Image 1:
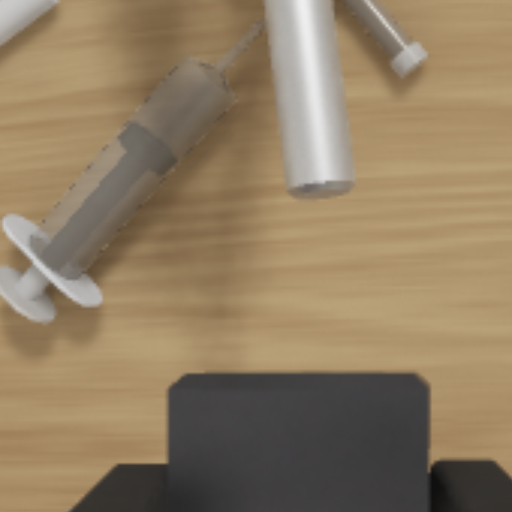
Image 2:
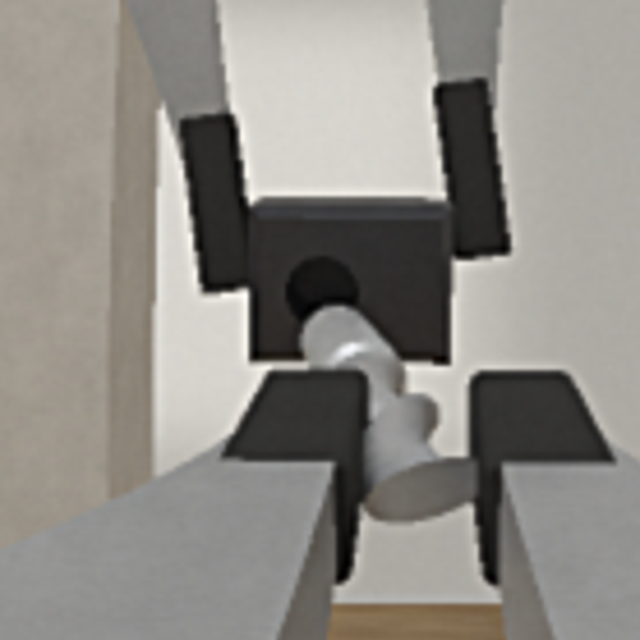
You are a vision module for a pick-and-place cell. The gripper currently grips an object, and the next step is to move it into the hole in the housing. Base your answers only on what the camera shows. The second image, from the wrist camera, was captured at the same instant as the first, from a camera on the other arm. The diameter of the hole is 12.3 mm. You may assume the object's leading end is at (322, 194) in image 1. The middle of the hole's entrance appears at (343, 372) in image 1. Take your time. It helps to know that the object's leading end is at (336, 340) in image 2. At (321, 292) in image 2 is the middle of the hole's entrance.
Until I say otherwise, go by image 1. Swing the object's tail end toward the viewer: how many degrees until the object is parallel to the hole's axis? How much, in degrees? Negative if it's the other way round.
-2
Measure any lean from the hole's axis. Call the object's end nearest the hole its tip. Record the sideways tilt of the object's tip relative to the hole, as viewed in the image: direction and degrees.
Right, 7°
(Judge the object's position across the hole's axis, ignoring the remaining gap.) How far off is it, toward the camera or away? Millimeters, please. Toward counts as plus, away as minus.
-4 mm
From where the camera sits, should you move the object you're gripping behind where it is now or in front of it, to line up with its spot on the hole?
In front
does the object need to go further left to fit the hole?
no
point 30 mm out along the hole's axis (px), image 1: (343, 166)
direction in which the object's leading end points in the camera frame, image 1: [0.12, 0.99, 0.04]
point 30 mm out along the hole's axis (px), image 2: (311, 320)
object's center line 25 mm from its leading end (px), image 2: (351, 365)
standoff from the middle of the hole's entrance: 26 mm
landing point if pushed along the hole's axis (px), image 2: (342, 314)
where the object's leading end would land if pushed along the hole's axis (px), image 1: (322, 372)
